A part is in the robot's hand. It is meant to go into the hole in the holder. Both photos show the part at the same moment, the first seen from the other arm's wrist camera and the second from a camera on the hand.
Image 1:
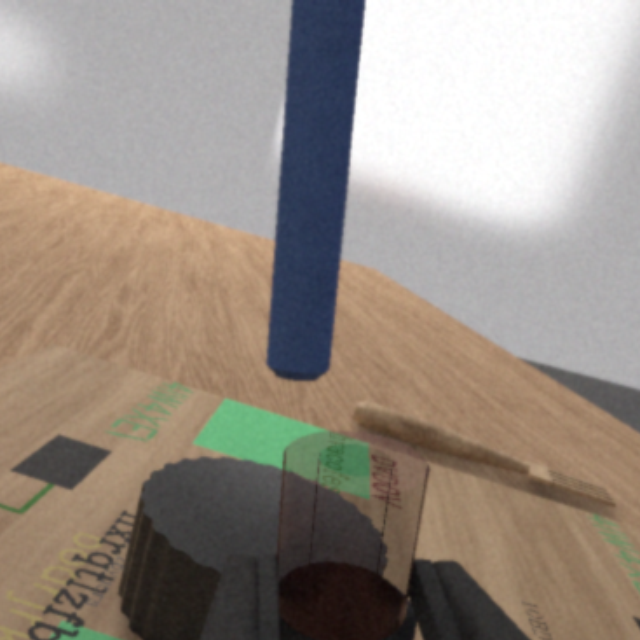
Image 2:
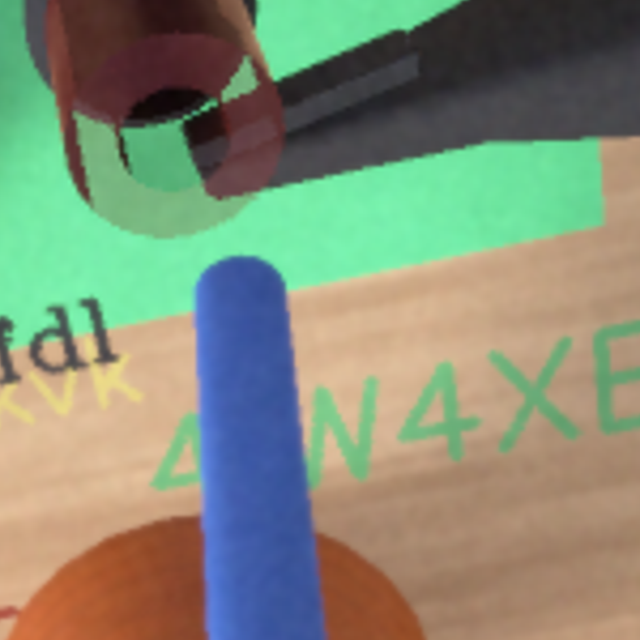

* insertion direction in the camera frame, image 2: [-0.11, -0.69, 0.71]
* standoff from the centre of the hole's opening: 9.5 mm

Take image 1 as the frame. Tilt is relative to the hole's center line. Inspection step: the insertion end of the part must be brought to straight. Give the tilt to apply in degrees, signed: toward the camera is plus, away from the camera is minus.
-6.9°

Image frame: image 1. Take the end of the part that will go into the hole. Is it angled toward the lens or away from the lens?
Toward the lens
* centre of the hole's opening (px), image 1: (355, 459)
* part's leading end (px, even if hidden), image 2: (239, 285)

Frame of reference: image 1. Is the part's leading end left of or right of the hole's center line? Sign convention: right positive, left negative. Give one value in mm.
-7.1

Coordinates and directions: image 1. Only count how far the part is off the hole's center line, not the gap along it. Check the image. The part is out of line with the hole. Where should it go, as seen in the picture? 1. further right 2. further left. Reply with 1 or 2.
1

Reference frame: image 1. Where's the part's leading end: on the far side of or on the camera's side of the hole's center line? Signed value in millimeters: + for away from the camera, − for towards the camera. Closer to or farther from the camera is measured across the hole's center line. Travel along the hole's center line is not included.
-1.8
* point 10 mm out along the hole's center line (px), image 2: (194, 211)
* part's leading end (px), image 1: (296, 376)

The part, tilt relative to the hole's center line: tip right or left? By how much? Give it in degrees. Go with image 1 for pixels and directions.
left, 0.4 degrees
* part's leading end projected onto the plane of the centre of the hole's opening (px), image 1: (290, 460)
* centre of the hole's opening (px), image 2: (175, 140)
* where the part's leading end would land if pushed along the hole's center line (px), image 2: (219, 216)
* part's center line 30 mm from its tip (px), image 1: (325, 47)
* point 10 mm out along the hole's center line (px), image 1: (366, 373)
